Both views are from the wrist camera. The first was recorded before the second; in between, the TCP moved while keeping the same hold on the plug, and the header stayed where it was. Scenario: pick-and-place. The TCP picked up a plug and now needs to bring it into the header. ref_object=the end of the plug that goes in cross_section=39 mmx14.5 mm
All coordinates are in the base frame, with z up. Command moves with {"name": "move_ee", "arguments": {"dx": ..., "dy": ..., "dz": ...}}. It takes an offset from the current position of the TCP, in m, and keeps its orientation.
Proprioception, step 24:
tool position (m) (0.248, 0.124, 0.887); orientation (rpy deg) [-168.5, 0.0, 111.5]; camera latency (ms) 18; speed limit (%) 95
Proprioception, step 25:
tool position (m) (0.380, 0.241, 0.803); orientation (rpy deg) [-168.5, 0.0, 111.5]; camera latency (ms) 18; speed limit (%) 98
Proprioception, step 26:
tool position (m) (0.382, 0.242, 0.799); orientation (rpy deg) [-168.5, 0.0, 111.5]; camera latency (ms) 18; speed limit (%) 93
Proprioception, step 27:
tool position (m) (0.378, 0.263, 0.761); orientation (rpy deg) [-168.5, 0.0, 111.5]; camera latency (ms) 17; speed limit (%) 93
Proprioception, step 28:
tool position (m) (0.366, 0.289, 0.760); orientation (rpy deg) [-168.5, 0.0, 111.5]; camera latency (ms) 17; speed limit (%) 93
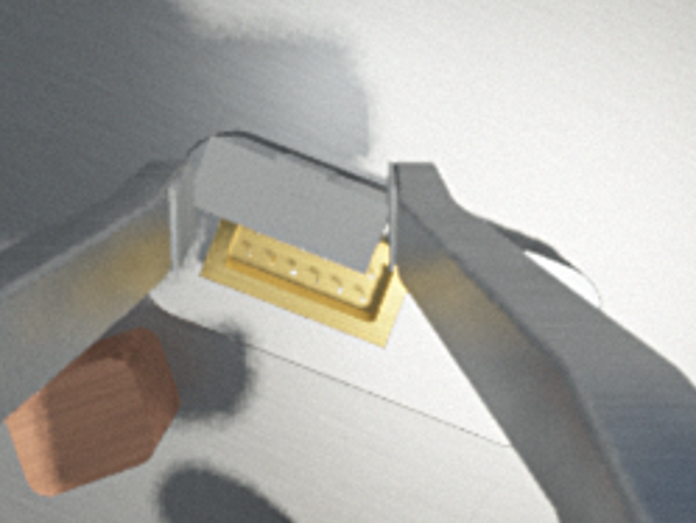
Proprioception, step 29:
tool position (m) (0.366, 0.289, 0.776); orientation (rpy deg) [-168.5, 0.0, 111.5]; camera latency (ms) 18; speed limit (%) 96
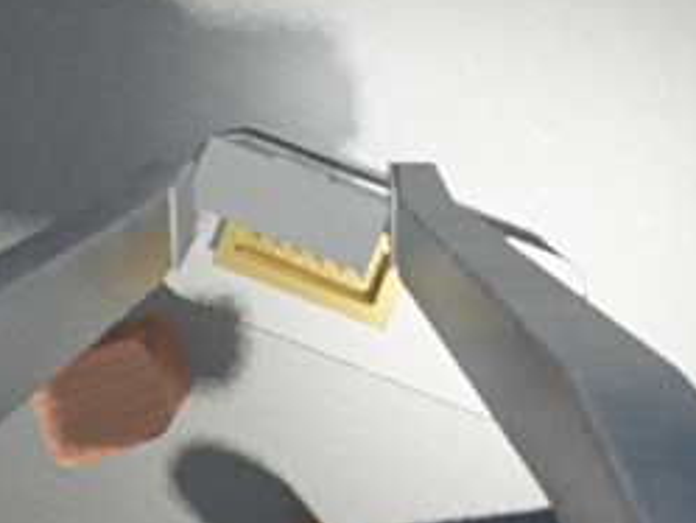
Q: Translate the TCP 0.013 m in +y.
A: {"name": "move_ee", "arguments": {"dx": 0.000, "dy": 0.013, "dz": 0.000}}
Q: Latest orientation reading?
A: [-168.5, 0.0, 111.5]
